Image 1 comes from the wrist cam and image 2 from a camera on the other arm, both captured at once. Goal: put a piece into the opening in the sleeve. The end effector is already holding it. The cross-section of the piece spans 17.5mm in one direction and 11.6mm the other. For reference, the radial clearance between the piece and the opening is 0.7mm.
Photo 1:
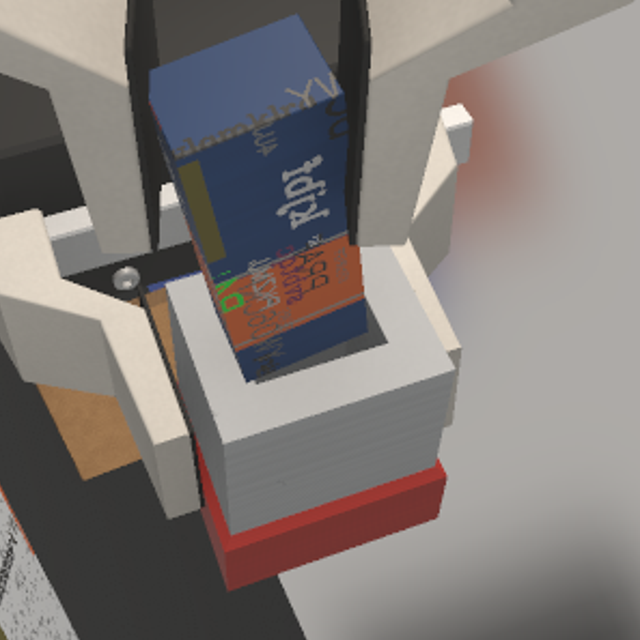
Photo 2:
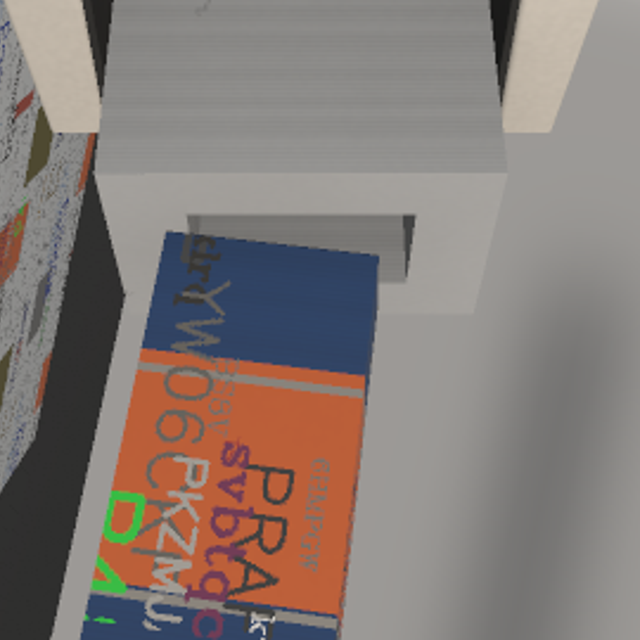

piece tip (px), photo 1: (290, 322)
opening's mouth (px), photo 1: (305, 325)
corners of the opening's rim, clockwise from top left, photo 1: (225, 307), (352, 269), (388, 343), (256, 384)
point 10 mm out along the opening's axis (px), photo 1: (307, 282)
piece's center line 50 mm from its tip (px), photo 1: (242, 100)
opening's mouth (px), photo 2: (301, 250)
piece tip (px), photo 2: (275, 268)
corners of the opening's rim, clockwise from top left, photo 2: (186, 214), (416, 214), (406, 282), (196, 283)
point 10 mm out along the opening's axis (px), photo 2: (301, 362)
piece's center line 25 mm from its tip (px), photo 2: (225, 584)
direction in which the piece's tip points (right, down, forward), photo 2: [0.14, -0.83, 0.54]
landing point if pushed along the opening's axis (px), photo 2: (276, 249)
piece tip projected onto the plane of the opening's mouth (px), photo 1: (290, 329)

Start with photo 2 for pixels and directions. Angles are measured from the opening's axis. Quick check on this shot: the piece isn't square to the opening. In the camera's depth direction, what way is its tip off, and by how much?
Toward the camera, 5°

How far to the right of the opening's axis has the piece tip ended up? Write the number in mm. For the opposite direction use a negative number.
-2.2

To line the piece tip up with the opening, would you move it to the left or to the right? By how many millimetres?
right, 2.2 mm

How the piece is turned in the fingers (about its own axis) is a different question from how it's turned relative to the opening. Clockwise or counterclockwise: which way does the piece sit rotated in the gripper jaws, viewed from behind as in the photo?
Counterclockwise

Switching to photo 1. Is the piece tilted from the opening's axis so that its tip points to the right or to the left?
right

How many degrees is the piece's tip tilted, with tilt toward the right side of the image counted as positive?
6°

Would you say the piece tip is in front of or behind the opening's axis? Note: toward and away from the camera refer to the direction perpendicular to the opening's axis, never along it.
in front
